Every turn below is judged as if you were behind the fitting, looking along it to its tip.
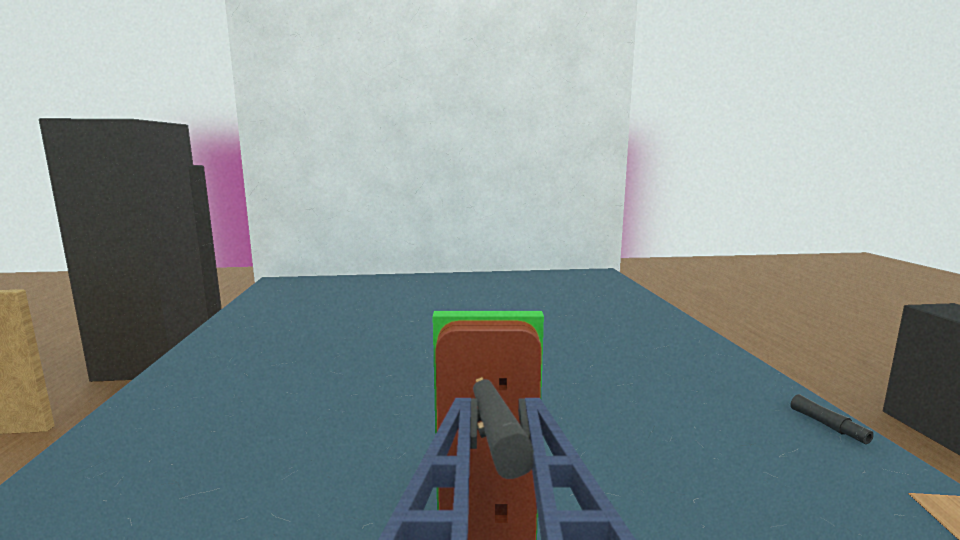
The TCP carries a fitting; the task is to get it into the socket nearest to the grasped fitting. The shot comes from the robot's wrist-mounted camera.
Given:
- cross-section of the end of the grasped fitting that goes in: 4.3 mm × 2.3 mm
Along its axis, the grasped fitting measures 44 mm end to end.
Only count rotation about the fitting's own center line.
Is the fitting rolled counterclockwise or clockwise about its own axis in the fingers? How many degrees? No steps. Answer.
17 deg counterclockwise
